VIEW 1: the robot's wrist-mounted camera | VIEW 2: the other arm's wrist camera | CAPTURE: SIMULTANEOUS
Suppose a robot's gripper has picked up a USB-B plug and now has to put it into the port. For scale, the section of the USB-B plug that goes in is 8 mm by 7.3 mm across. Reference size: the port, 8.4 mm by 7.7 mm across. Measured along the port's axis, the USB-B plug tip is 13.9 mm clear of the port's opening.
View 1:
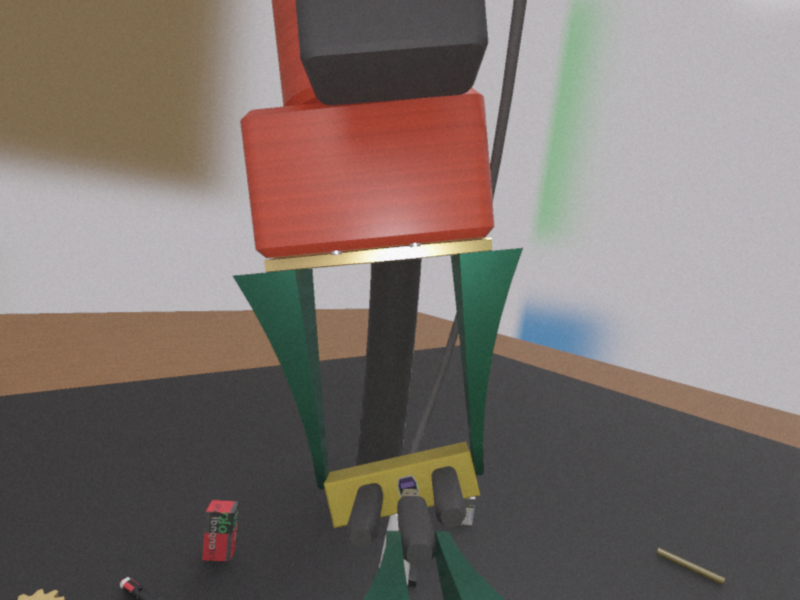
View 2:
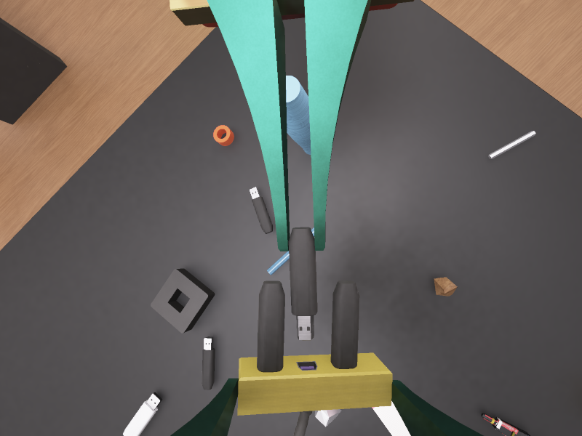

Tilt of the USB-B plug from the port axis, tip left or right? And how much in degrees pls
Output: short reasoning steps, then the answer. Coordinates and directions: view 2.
Tip at (305, 336)
50 mm back along its center line: (301, 231)
If it were straight, that would be at (308, 231)
The difference has a component of 7.2 px left
At about 2.16 px/mm, that's 7.2 / 2.16 = 3.3 mm
Its rear end leans asin(3.3 / 50) = 4° that way, so its tip points right
Final answer: Right, 4°

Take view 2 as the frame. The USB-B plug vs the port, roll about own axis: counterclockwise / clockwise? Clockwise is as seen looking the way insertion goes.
Clockwise

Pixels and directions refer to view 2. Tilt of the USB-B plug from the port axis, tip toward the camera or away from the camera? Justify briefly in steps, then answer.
If it were straight, the USB-B plug would be seen about 69° from end-on
It's seen about 65° from end-on
Its rear end leans 69 - 65 = 4° toward the camera, so its tip points away from the camera
Final answer: Away
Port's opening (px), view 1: (407, 485)
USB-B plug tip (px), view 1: (410, 497)
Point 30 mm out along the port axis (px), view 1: (406, 515)
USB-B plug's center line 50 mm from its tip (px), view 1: (419, 552)
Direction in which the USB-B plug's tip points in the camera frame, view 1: [-0.04, 0.09, 1.00]
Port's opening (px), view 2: (307, 365)
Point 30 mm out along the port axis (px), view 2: (309, 303)
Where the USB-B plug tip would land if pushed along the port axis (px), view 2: (304, 366)
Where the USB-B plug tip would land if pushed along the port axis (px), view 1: (410, 484)
